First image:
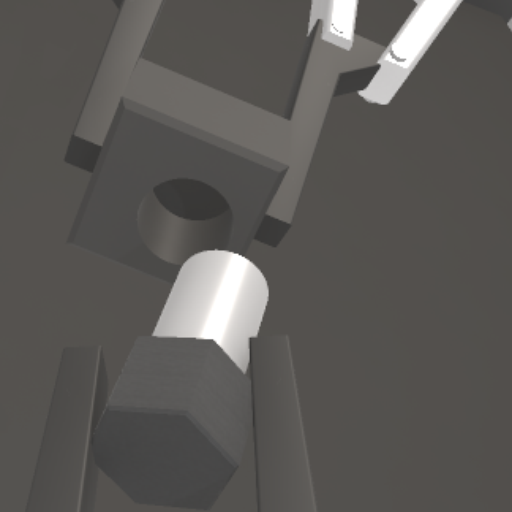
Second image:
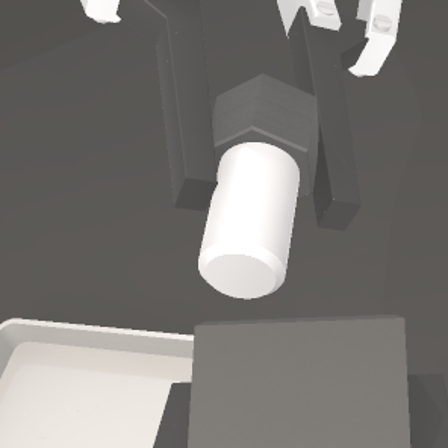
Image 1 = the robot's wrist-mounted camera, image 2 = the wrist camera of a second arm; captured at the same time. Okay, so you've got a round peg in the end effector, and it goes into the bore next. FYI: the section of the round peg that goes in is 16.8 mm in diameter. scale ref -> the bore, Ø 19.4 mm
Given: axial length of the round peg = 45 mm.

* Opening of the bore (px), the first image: (185, 223)
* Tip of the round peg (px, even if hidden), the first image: (224, 282)
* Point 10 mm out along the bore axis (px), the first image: (179, 247)
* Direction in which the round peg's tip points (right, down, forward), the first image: [0.27, -0.61, 0.74]
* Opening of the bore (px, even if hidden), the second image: (290, 362)
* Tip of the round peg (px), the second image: (240, 276)
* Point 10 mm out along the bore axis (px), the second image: (290, 313)
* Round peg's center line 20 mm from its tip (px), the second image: (254, 199)
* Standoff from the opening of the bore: 17.7 mm
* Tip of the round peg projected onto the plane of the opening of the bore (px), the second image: (237, 361)
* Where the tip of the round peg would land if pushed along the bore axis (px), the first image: (231, 237)
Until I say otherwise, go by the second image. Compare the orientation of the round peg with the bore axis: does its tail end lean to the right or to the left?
Right
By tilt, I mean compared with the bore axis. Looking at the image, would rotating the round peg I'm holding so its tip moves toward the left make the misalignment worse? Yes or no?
Yes
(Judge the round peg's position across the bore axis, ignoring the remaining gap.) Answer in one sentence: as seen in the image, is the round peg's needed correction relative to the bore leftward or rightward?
Its needed correction is rightward.
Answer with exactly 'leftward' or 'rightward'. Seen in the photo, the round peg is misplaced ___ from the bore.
leftward
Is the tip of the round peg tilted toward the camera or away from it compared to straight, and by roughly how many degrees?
Toward the camera, 9°
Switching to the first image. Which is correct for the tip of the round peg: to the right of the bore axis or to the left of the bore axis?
Right
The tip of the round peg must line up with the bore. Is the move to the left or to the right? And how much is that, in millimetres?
9.5 mm left
